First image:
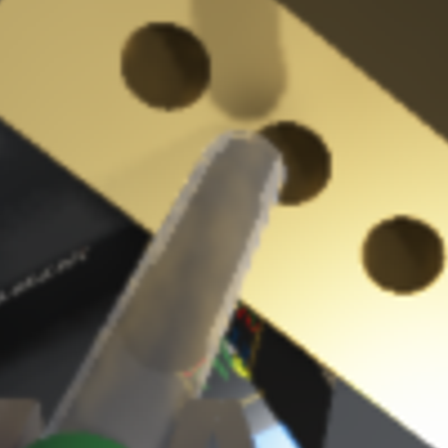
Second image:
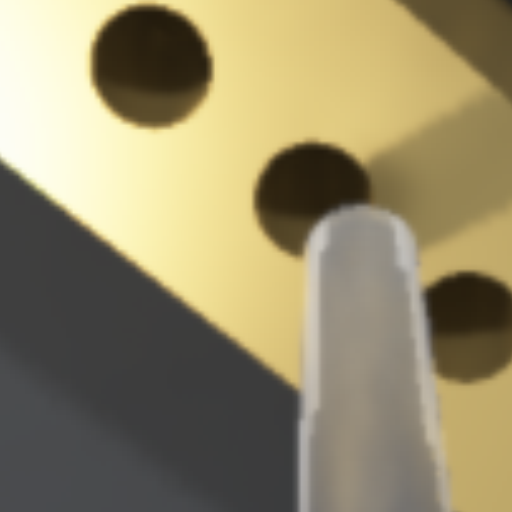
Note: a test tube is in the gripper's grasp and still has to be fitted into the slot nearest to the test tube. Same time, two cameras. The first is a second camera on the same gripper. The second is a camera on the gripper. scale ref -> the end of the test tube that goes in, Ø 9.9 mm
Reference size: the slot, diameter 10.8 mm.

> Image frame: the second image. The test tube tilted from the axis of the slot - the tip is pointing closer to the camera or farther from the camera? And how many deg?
closer, 2°
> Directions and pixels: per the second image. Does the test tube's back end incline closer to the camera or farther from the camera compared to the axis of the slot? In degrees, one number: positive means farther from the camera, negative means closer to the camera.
2
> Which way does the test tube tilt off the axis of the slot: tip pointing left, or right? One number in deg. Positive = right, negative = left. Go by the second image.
-1
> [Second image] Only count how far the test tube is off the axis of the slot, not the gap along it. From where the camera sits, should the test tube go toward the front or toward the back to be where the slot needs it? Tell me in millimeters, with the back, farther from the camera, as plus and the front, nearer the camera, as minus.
-2 mm
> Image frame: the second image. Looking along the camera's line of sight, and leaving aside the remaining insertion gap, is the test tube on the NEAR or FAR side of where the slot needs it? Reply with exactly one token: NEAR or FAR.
FAR
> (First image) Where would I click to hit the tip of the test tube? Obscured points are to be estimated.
(243, 168)
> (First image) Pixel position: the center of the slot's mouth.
(287, 164)
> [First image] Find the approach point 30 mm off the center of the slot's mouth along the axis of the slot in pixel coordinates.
(259, 260)
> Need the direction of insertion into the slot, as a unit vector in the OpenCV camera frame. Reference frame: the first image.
[0.01, -0.47, 0.88]
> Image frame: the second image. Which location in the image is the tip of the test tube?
(361, 257)
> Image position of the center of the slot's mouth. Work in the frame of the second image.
(313, 201)
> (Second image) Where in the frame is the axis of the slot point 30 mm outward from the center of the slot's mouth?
(304, 314)
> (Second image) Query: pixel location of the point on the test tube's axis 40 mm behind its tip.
(372, 464)
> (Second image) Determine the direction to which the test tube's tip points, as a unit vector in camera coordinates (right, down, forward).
[-0.03, -0.47, 0.88]
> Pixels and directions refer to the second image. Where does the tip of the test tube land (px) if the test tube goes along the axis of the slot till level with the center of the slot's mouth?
(361, 227)
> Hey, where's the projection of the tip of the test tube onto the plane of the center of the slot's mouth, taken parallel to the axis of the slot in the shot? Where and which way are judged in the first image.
(251, 144)
